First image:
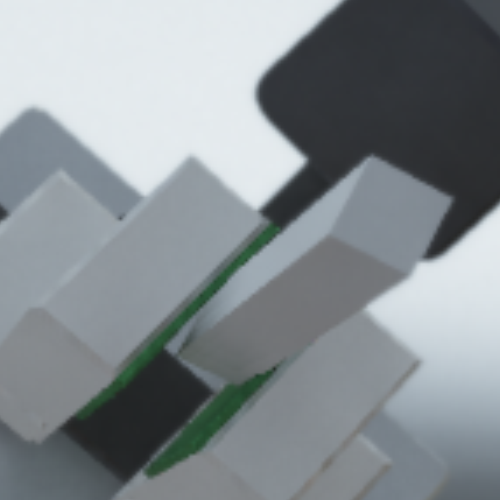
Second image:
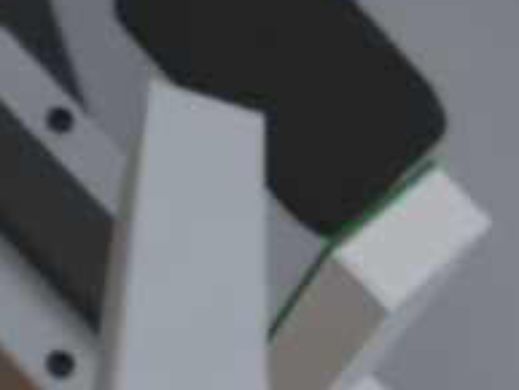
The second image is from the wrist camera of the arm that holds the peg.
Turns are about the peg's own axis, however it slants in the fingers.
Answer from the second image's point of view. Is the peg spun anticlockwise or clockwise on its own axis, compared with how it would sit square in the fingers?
clockwise
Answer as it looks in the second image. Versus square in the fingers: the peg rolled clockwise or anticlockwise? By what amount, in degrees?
15° clockwise
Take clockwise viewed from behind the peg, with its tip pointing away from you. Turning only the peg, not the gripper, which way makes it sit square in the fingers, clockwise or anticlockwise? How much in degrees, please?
15° anticlockwise
